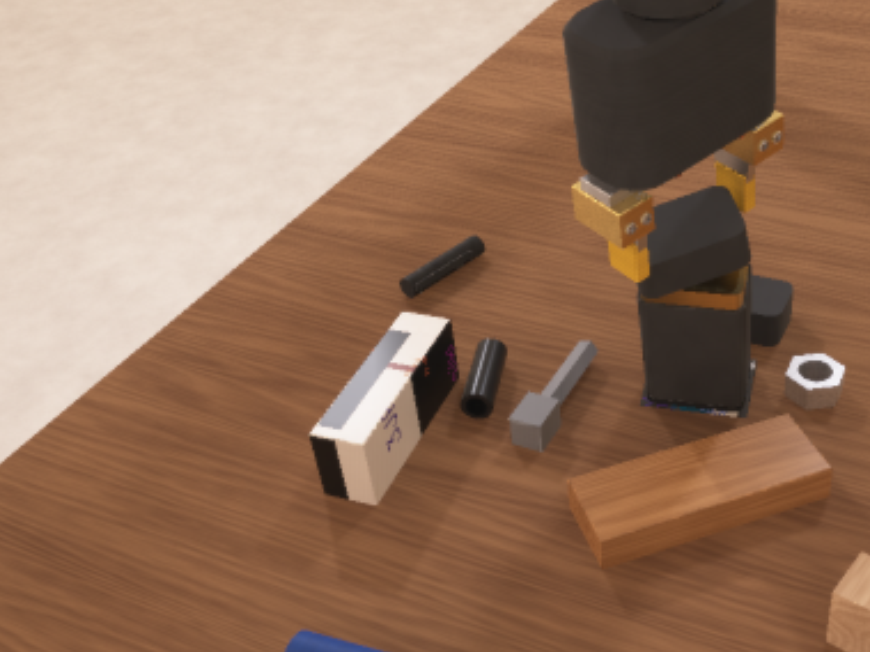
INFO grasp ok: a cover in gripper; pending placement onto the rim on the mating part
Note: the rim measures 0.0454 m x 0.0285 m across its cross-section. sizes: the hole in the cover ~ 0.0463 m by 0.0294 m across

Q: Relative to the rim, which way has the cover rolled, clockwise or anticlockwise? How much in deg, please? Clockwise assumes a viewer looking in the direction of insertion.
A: Anticlockwise, 26.1°

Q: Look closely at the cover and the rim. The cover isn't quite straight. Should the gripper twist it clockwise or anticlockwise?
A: clockwise

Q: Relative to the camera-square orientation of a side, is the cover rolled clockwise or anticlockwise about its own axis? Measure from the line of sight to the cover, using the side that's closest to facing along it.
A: Anticlockwise

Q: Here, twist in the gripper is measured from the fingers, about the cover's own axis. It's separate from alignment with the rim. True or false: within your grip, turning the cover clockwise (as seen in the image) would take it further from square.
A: True

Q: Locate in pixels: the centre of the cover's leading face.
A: (688, 258)

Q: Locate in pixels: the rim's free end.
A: (694, 266)

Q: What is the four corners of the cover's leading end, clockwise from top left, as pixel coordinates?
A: (624, 252), (731, 214), (755, 264), (643, 303)

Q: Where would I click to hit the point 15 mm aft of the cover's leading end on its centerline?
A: (682, 234)

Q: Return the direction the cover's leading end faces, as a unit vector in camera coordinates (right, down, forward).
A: [0.24, 0.61, 0.75]

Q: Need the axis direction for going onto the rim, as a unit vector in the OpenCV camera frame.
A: [0.11, 0.60, 0.79]

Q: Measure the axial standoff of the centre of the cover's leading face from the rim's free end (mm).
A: 6.0 mm

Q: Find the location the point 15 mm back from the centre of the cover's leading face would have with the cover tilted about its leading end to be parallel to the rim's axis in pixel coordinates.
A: (687, 234)

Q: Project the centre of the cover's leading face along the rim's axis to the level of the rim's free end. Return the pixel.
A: (688, 267)
